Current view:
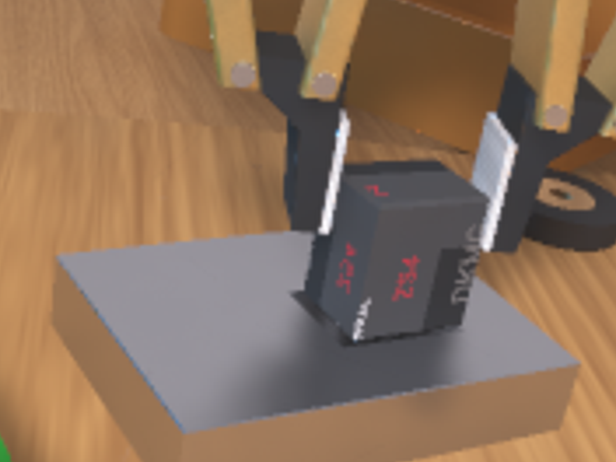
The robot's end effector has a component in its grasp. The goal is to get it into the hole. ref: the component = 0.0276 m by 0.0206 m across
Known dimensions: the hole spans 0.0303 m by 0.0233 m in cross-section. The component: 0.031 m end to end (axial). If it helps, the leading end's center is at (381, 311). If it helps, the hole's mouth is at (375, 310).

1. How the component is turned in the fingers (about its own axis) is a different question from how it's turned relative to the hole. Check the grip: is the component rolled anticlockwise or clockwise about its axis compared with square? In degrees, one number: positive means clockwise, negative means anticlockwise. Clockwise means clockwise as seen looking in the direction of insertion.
-22.3
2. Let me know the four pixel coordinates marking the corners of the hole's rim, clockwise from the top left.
(288, 292), (404, 278), (463, 330), (343, 347)
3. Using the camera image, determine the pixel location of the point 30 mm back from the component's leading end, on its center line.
(409, 183)
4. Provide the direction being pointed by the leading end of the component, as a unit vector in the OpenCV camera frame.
[-0.16, 0.82, 0.55]
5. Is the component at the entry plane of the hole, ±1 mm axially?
Yes
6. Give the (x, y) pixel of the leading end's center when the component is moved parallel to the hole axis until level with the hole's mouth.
(381, 312)
